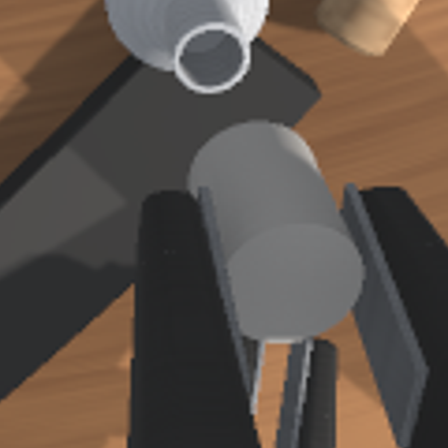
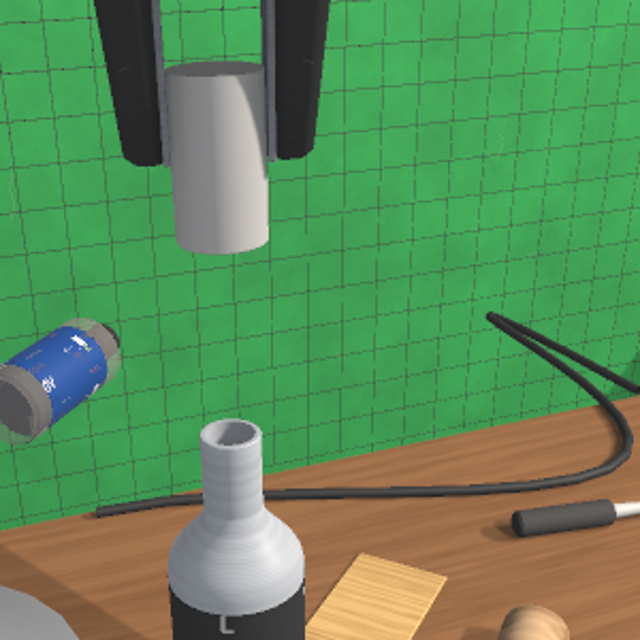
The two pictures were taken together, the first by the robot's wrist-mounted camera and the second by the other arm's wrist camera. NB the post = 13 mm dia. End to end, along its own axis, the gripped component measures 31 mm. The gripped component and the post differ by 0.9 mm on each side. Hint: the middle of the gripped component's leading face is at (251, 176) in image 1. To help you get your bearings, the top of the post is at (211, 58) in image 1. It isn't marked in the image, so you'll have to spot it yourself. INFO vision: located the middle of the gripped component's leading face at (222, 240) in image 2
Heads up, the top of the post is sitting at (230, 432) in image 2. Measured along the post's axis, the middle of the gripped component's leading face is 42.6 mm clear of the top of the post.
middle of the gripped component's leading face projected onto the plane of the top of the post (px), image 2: (231, 436)
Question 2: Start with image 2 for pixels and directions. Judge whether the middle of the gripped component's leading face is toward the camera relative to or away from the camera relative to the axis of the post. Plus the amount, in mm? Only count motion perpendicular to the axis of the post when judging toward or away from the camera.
toward, 1.6 mm
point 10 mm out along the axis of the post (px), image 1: (220, 80)
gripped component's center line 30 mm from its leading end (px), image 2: (215, 76)
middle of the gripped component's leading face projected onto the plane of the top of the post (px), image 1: (211, 67)
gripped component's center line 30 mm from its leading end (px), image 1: (289, 279)
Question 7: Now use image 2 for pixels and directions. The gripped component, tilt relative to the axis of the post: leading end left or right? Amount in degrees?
0°
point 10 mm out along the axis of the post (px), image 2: (228, 390)
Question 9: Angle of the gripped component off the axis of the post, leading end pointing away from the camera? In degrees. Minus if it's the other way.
0
